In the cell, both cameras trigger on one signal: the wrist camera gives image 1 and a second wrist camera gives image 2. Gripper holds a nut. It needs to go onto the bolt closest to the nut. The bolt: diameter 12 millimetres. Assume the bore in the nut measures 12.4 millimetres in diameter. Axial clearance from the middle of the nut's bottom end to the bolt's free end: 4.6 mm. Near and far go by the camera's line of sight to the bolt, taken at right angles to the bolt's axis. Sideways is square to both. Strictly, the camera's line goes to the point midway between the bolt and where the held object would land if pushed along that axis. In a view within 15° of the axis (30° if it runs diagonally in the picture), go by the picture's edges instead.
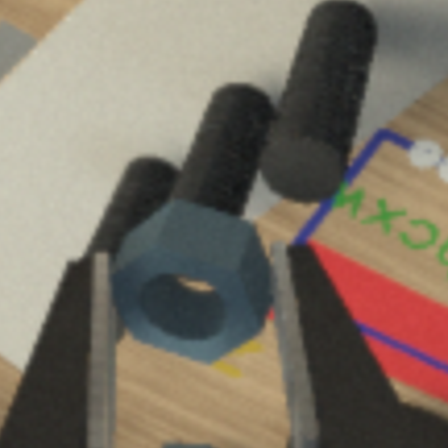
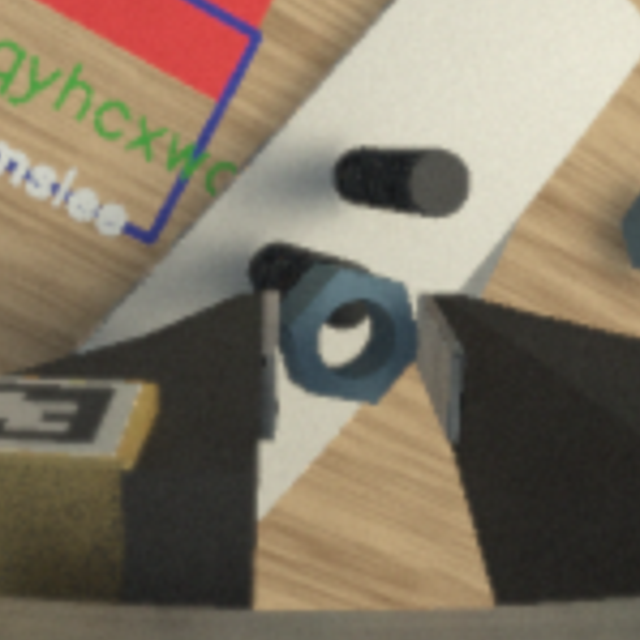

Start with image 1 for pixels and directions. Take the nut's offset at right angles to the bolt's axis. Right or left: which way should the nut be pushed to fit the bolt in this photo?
It should be pushed to the left.
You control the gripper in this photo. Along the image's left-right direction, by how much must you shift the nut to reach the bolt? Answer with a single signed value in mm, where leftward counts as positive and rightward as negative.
+2.2 mm
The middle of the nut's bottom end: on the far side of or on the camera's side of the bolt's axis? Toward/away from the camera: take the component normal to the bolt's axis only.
camera's side
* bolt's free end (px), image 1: (187, 255)
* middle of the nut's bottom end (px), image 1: (203, 258)
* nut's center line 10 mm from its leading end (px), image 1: (183, 306)
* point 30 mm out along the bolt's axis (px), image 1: (126, 410)
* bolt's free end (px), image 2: (345, 295)
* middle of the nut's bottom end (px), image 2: (333, 327)
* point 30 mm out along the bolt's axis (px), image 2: (422, 322)
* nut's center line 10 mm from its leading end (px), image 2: (357, 338)
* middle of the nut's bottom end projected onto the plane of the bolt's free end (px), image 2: (323, 323)
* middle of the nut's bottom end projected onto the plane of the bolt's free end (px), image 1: (210, 237)
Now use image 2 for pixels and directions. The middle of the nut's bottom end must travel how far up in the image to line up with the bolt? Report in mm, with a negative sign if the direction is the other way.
5.4
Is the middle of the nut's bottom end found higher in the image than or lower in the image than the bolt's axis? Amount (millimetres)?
lower, 5.4 mm
